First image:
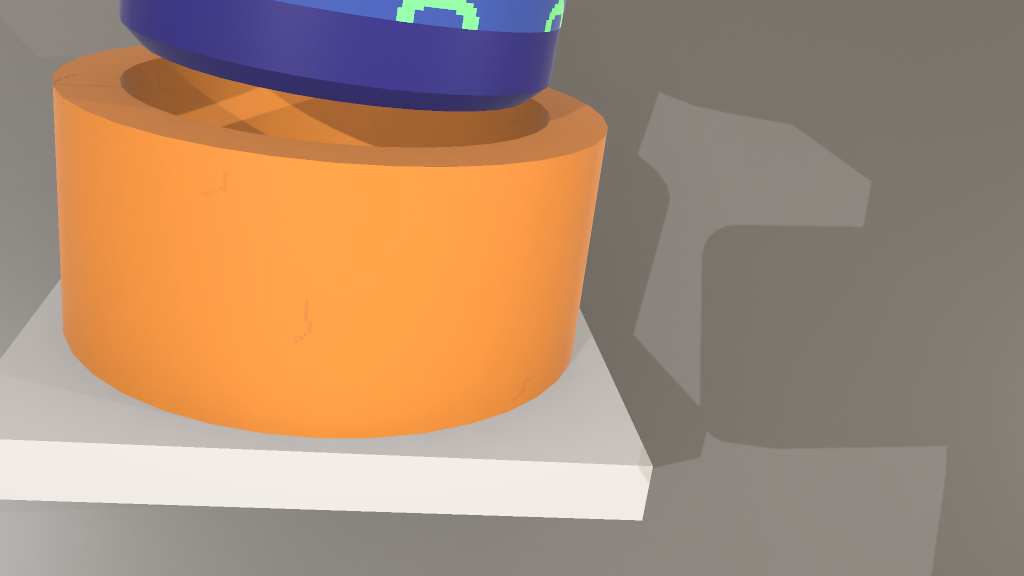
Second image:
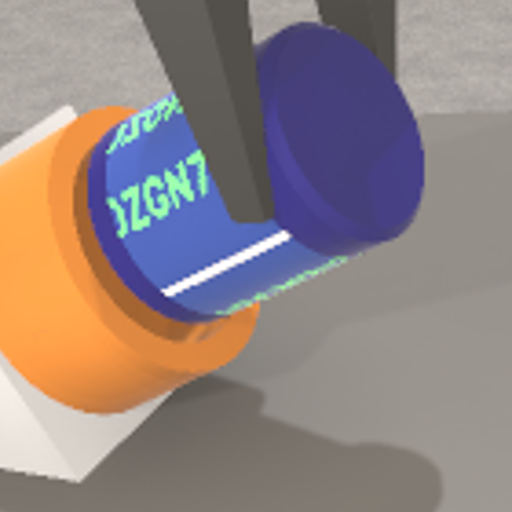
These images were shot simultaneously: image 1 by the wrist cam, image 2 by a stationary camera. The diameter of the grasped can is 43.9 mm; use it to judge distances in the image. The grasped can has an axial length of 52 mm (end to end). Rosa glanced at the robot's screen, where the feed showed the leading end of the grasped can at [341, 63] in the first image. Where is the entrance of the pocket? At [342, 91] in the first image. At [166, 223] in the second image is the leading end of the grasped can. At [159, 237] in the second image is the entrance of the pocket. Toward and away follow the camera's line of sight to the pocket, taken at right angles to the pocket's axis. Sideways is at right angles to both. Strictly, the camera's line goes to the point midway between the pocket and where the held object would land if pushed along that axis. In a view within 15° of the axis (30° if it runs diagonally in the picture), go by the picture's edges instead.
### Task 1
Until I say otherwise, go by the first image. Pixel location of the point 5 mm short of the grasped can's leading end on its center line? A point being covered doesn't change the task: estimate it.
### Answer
[346, 15]
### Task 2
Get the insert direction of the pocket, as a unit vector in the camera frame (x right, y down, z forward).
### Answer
[-0.12, 0.92, 0.37]
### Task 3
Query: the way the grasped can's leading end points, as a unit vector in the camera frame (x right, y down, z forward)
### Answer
[-0.17, 0.92, 0.35]
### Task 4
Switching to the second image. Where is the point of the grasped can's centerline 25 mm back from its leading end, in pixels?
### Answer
[252, 178]
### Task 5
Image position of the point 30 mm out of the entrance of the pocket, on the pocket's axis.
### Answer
[265, 179]
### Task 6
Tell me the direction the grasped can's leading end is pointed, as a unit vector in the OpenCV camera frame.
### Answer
[-0.73, 0.31, 0.60]
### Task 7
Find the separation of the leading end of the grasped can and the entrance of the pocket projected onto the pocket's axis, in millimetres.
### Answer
3.3
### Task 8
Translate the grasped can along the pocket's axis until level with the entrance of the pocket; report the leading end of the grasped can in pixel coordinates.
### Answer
[155, 229]
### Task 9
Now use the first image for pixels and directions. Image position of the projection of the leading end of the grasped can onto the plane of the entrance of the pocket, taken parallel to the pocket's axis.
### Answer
[339, 94]
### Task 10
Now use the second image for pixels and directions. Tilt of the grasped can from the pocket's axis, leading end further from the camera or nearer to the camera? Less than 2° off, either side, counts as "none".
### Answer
further
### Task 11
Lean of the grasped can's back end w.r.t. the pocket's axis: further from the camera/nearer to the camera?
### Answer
nearer
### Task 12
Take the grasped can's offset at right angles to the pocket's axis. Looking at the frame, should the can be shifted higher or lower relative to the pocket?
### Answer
Lower
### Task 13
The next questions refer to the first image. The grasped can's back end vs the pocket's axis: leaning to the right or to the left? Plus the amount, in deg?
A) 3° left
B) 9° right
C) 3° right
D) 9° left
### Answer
C
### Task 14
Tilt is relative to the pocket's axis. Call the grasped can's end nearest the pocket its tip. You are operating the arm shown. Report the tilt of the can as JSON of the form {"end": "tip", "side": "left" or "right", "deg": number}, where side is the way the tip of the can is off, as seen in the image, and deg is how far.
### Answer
{"end": "tip", "side": "left", "deg": 3}
